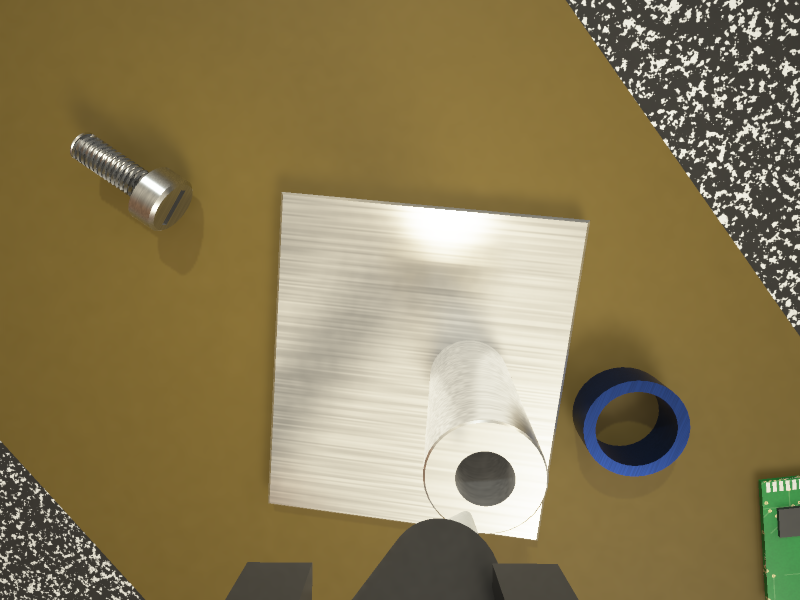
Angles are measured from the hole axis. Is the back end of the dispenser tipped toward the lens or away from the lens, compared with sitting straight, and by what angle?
Toward the lens, 21°

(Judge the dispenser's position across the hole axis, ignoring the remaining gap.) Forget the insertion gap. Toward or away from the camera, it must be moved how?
Away from the camera

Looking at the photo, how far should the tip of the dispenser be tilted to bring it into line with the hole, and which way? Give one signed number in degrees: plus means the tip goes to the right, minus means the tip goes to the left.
-6°

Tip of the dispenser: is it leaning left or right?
Right.

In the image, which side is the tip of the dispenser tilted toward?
Right

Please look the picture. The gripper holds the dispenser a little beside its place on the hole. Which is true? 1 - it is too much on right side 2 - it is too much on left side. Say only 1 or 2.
2

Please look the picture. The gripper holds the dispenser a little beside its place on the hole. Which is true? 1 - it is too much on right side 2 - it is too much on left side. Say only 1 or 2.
2

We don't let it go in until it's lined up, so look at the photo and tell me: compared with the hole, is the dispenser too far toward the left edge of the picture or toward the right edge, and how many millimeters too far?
Toward the left edge, 4.4 mm
